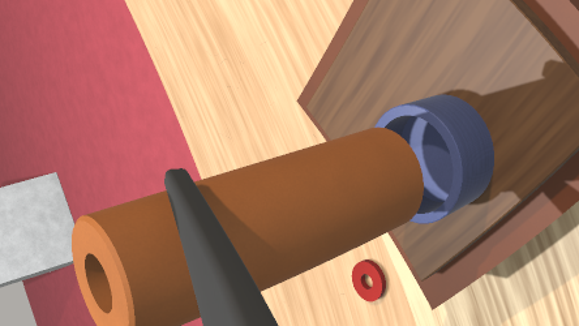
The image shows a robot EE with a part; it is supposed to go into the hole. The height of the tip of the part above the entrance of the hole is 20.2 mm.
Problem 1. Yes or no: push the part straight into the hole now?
Yes. It's lined up and straight, so guide it straight in.
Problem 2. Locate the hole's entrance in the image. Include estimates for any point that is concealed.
(413, 165)
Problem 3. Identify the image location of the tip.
(384, 177)
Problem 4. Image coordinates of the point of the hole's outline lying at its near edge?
(448, 150)
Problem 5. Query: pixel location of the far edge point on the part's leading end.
(352, 190)
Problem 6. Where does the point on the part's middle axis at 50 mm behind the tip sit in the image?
(294, 212)
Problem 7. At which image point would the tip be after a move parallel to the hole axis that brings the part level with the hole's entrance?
(412, 165)
